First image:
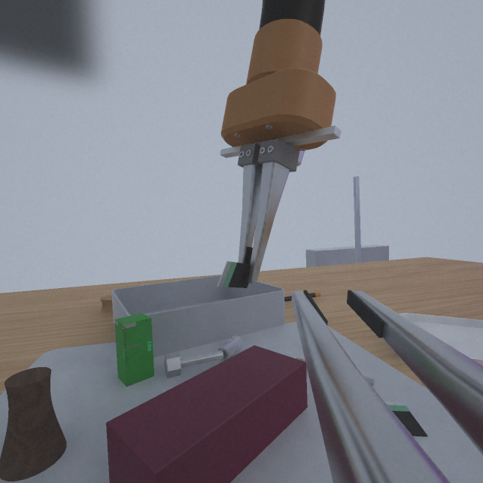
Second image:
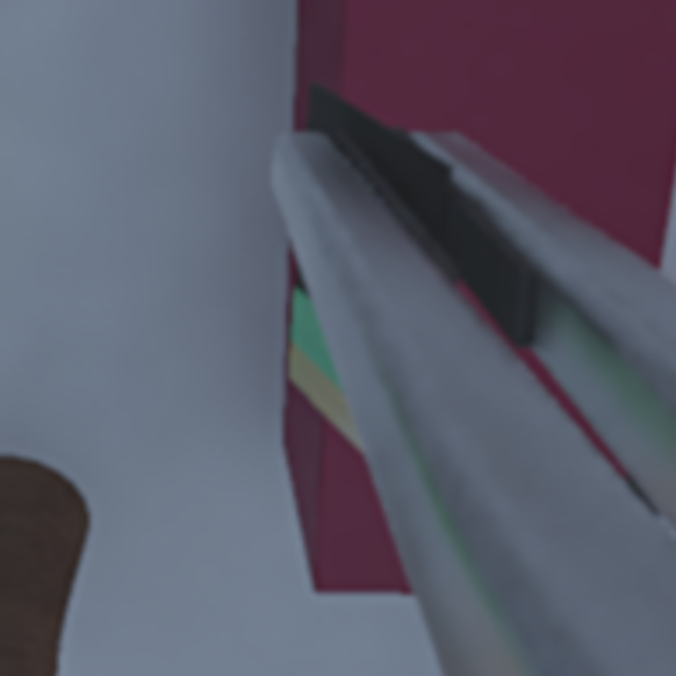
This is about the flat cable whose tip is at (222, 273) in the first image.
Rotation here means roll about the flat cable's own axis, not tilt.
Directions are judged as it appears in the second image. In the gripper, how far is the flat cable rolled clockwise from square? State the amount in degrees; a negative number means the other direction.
-16
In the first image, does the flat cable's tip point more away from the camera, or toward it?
Toward
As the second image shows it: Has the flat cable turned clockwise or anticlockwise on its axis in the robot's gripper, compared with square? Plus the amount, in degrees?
16° anticlockwise
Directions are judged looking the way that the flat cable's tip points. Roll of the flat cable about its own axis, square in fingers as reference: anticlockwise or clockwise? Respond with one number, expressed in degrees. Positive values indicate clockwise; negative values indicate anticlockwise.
-16
